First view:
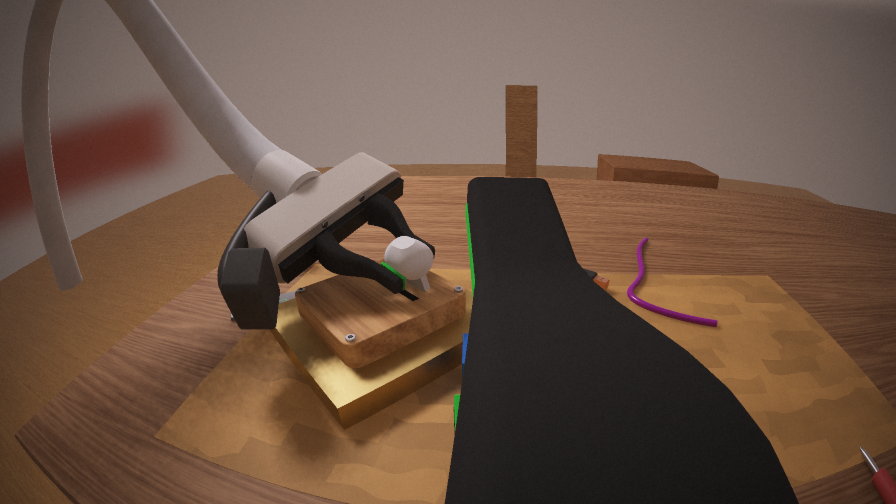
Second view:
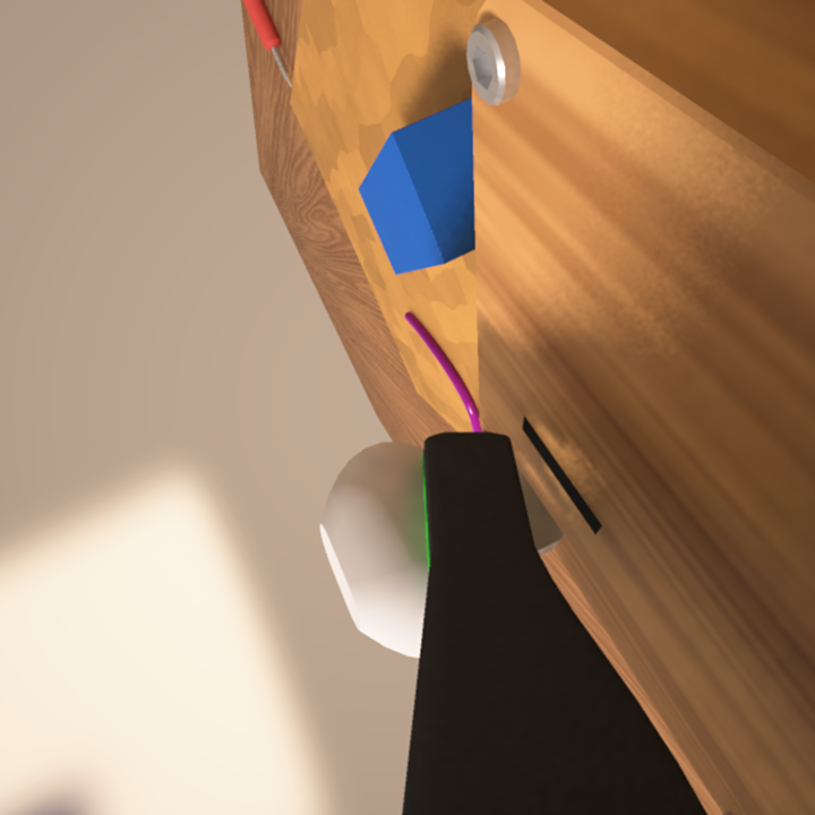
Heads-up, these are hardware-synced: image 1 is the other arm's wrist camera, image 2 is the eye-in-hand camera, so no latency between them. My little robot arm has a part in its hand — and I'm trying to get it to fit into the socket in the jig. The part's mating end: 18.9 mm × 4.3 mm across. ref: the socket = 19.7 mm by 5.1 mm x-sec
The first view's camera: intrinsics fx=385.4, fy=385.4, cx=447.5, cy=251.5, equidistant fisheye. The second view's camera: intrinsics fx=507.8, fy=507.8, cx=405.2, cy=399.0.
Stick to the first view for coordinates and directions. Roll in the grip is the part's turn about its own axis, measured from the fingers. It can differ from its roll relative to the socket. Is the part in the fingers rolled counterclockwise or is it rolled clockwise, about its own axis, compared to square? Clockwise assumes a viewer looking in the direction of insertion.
Clockwise
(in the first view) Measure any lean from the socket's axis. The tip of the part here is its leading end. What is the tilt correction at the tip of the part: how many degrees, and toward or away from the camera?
9° toward the camera
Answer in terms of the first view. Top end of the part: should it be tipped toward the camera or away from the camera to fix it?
away
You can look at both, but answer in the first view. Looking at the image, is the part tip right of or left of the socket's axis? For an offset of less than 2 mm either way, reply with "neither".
Right
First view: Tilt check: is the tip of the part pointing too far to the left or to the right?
right
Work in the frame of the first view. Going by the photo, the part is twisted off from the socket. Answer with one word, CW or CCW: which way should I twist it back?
CW
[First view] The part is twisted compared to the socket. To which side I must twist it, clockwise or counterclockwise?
Clockwise
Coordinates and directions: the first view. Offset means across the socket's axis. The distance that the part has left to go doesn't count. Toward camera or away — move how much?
3.2 mm toward the camera.
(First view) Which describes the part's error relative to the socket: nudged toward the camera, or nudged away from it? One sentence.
It's nudged away from the camera.
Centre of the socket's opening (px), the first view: (406, 294)
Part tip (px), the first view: (418, 285)
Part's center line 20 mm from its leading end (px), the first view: (409, 260)
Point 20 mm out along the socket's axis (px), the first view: (404, 265)
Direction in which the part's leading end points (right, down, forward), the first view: [0.23, 0.81, 0.54]
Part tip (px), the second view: (527, 492)
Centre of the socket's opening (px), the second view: (558, 473)
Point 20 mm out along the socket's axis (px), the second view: (442, 535)
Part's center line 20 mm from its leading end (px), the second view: (421, 539)
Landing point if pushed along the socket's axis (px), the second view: (546, 481)
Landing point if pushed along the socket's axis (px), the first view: (418, 290)
